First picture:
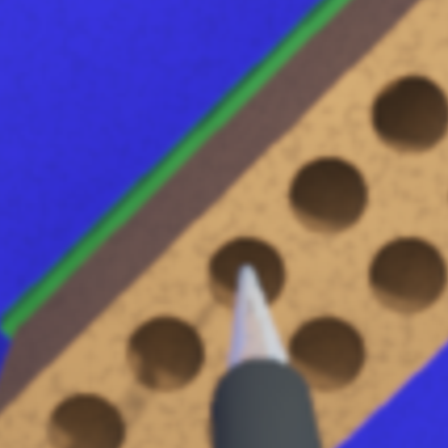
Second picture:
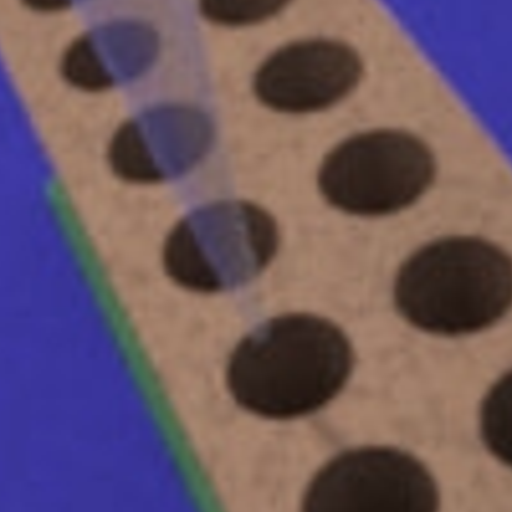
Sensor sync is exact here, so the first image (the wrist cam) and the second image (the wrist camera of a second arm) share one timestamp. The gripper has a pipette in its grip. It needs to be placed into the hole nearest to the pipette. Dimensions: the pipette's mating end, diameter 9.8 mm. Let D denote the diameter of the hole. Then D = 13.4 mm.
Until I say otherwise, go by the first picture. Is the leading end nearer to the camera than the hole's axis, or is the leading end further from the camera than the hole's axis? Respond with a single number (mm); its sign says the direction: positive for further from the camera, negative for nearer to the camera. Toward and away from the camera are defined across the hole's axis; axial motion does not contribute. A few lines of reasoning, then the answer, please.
The first picture: leading end at (246, 272), hole at (246, 275)
The second picture: leading end at (260, 334), hole at (289, 365)
Let g be the gap along the axis, d the offset away from the first picture's camera, and s the offset to the right in the first picture
s ≈ 0.1 mm
In the first picture it looks -0.4 mm out along the axis: 0.31 g + 0.95 d = -0.4
In the second picture it looks 3.8 mm out along the axis: 0.62 g - 0.4 d + 0.68 s = 3.8
Solving: g = 4.7 mm, d = -2.0 mm
Answer: -2.0
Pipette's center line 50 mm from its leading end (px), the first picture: (260, 395)
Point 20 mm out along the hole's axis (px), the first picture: (251, 316)
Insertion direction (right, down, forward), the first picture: [0.00, -0.12, 0.99]
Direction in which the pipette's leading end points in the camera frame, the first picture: [0.00, -0.12, 0.99]
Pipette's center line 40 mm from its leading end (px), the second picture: (148, 35)
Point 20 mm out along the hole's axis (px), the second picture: (243, 237)
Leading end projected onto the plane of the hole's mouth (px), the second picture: (270, 362)
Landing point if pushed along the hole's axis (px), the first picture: (245, 263)

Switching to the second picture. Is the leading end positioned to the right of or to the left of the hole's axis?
Left

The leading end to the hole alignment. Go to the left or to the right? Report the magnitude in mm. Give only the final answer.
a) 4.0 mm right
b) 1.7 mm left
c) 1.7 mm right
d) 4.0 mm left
c
